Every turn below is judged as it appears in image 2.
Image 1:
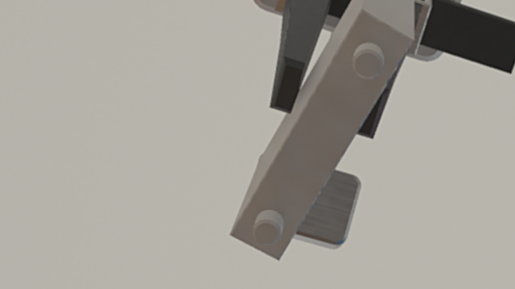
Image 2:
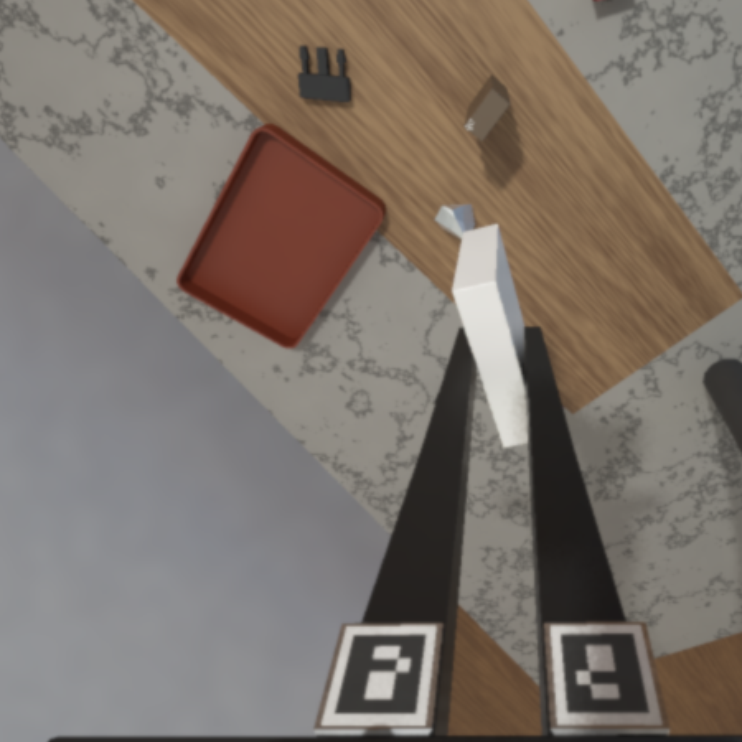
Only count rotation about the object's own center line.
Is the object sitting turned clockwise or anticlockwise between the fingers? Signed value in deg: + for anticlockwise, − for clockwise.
13
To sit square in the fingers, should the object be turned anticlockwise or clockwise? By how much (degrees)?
clockwise, 13°
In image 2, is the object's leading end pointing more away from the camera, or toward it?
away
